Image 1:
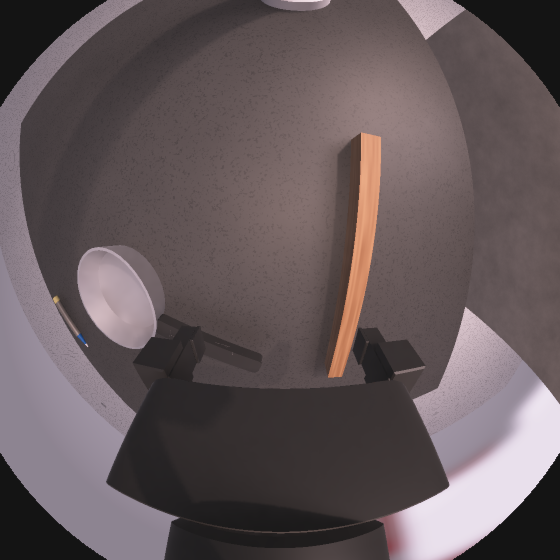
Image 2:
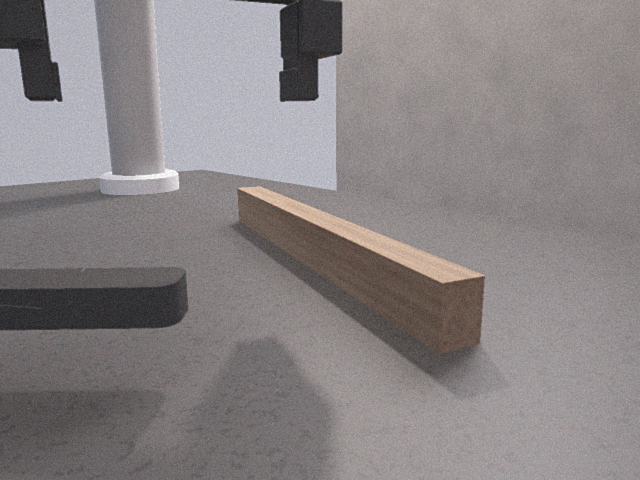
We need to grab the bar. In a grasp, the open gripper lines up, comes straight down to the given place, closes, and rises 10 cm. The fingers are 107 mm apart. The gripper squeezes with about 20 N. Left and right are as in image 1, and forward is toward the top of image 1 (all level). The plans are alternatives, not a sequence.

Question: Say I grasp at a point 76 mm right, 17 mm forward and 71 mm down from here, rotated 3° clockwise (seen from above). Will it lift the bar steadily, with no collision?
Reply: Yes.

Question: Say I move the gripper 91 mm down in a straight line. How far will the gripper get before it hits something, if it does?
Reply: About 67 mm

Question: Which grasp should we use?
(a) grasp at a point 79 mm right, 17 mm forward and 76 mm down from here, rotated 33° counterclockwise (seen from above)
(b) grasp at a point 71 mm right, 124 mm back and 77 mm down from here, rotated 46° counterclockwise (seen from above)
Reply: (a)
